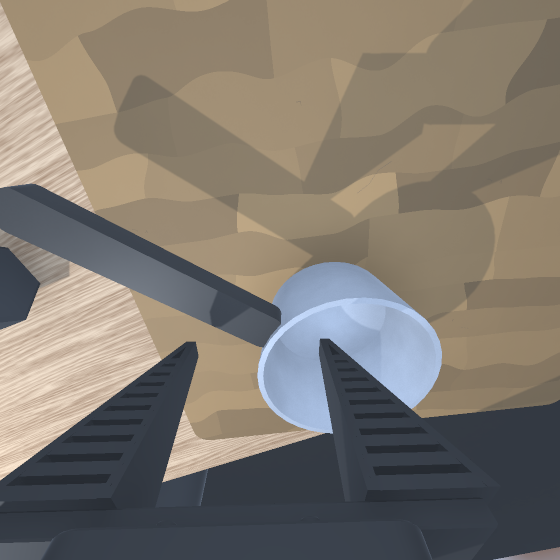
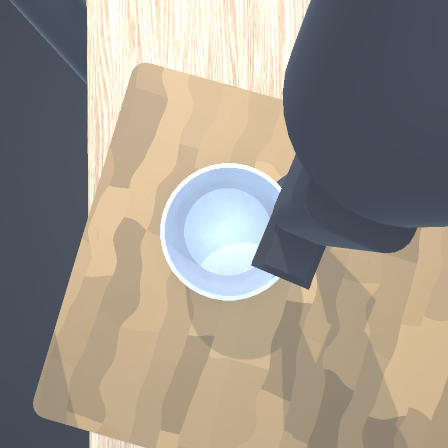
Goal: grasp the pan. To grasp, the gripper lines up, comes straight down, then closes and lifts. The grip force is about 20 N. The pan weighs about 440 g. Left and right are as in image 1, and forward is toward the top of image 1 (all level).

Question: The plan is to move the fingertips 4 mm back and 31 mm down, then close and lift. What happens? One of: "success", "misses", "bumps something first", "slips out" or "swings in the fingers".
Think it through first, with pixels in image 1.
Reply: Open fingertips: (210, 321) and (310, 319)
Their height above the table: 42 mm
Way in: clear.
The fingers overlap it by 22 mm from their tips.
Width at the pads: 21 mm
Once gripped, the pads press on it about 20° from head-on.
Weight: about 440 g
Center of mass: (323, 331), 47 mm horizontally from the middle of where it's gripped
That's more twist than the pads can resist.
Answer: swings in the fingers
